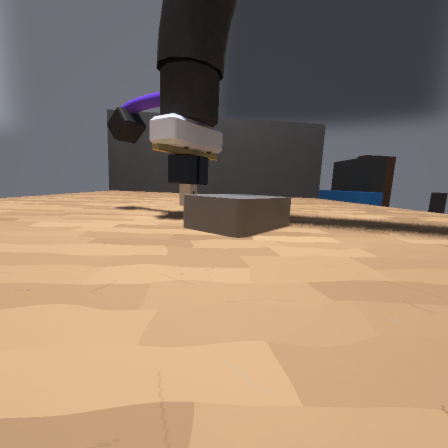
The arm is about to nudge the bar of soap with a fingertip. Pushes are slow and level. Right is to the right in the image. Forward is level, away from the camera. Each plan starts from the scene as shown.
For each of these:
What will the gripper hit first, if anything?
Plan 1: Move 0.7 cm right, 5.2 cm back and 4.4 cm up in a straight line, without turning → Nothing
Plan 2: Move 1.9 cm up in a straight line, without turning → Nothing
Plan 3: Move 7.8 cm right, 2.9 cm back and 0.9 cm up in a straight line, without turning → The bar of soap
